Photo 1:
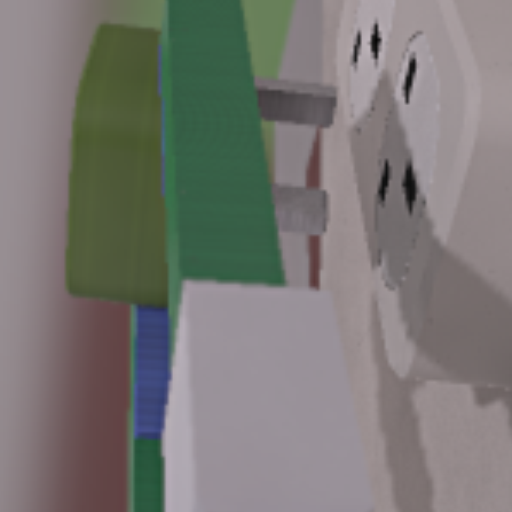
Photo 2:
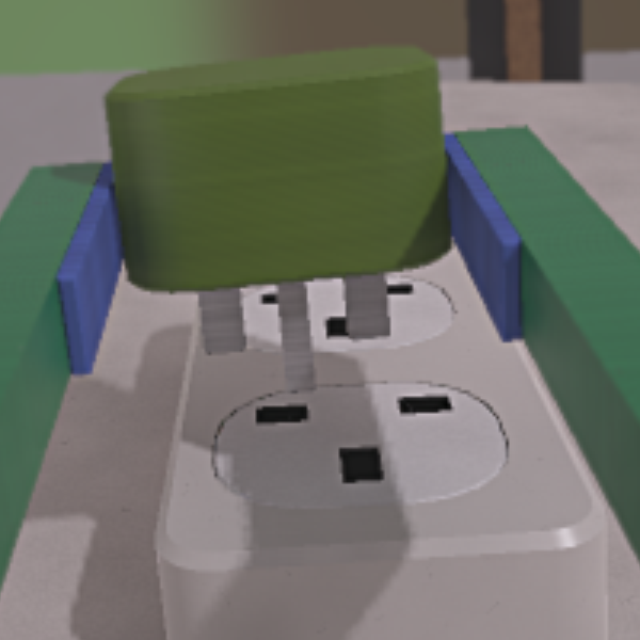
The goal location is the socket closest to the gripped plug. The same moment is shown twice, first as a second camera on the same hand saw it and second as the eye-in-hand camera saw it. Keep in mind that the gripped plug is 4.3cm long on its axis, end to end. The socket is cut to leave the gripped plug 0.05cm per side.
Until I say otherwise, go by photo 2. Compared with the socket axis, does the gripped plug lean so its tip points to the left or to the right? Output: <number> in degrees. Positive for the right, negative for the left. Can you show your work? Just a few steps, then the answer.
Tip at [299, 364]
30 mm back along its center line: [278, 161]
If it were straight, that would be at [283, 163]
The difference has a component of 4.6 px to the left
At about 7.2 px/mm, that's 4.6 / 7.2 = 0.6 mm
Its back end leans asin(0.6 / 30) = 1° that way, so its tip points to the right
Final answer: 1
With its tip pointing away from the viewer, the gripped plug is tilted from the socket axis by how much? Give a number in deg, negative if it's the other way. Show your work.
Tip at [299, 364]
30 mm back along its center line: [278, 161]
If it were straight, that would be at [283, 163]
The difference has a component of 3.8 px away from the viewer
At about 1.77 px/mm, that's 3.8 / 1.77 = 2.1 mm
Its back end leans asin(2.1 / 30) = 4° that way, so its tip points toward the viewer
Final answer: -4
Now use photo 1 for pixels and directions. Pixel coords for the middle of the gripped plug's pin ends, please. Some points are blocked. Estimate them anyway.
[326, 188]
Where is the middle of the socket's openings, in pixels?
[403, 161]
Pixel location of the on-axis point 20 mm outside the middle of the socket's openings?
[287, 150]
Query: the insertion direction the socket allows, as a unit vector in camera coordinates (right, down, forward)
[1.00, 0.10, 0.01]
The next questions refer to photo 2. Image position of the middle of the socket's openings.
[357, 438]
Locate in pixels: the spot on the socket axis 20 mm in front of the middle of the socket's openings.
[348, 311]
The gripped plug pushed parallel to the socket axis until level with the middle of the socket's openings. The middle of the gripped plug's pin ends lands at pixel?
[305, 439]
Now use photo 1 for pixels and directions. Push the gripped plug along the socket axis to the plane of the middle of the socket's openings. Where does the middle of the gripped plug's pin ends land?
[394, 195]
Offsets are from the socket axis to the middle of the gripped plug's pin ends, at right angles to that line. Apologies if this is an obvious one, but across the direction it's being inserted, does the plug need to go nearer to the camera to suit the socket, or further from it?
nearer
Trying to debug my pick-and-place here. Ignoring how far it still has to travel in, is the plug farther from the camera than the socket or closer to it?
Farther
